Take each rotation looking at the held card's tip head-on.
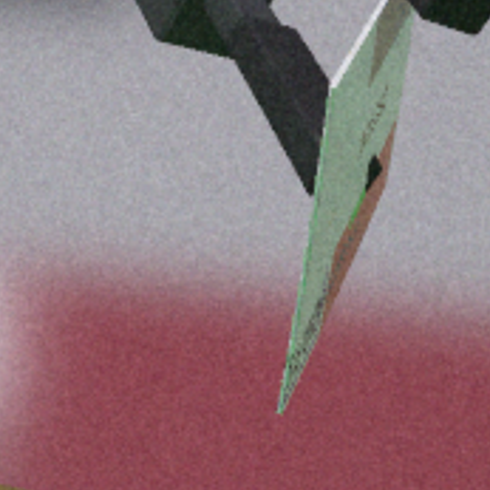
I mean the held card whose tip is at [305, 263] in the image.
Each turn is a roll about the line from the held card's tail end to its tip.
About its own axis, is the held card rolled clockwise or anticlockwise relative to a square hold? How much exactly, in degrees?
anticlockwise, 24°

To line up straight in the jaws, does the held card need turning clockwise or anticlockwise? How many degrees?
clockwise, 24°
